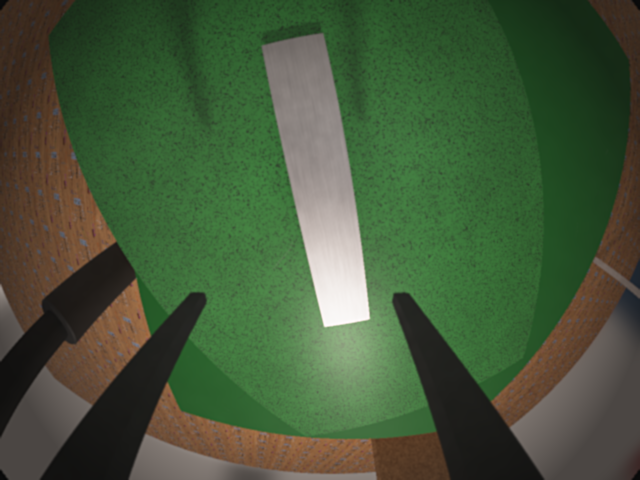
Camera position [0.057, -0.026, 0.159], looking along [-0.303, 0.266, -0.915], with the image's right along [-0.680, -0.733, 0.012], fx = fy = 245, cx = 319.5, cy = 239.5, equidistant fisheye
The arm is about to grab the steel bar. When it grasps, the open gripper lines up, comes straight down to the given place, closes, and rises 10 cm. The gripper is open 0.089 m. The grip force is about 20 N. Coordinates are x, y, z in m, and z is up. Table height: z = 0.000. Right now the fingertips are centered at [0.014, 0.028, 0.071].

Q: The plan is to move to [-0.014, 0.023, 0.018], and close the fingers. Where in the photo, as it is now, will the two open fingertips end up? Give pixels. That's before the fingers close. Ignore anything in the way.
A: [270, 271] and [399, 269]

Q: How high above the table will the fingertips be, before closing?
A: 0.018 m

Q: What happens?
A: The fingers miss it, and close on air.
